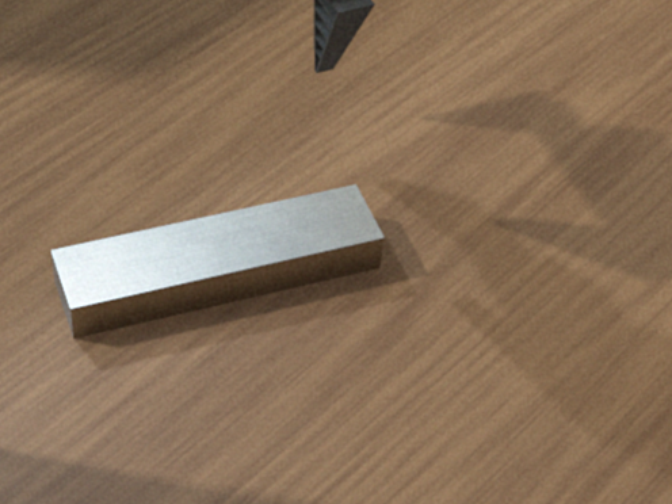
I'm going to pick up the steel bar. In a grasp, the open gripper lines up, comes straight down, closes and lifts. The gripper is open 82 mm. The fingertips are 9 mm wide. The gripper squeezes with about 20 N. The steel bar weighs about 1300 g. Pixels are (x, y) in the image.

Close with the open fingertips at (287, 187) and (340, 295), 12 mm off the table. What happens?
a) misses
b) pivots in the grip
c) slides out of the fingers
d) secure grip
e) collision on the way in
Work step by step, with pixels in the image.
Way in: clear.
The fingers overlap it by 11 mm from their tips.
Width at the pads: 40 mm
Once gripped, the pads press on it head-on.
Weight: about 1300 g
Center of mass: (218, 259), 52 mm horizontally from the middle of where it's gripped
That's more twist than the pads can resist.
Answer: b
